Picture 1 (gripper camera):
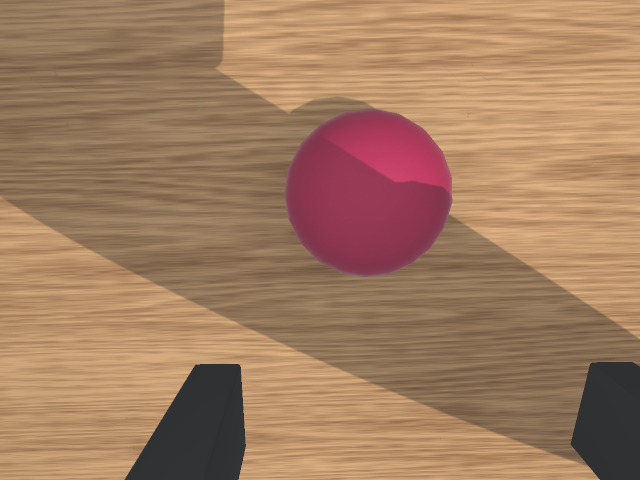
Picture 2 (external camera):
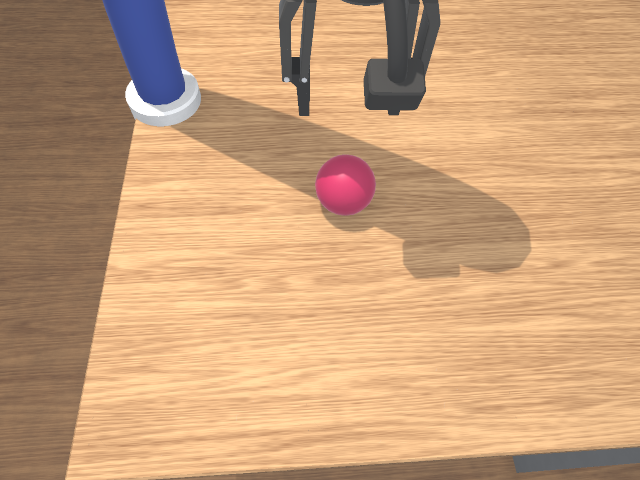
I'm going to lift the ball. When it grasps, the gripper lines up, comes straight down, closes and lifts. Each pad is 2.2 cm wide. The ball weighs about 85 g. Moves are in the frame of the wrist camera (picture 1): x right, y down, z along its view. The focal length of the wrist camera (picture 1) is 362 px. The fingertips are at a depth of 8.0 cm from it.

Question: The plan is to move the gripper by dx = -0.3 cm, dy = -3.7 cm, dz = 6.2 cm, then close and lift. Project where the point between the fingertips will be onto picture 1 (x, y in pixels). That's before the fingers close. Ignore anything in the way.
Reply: (364, 239)

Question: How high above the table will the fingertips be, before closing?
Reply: 4.0 cm

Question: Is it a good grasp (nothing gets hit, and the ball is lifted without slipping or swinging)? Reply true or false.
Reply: true
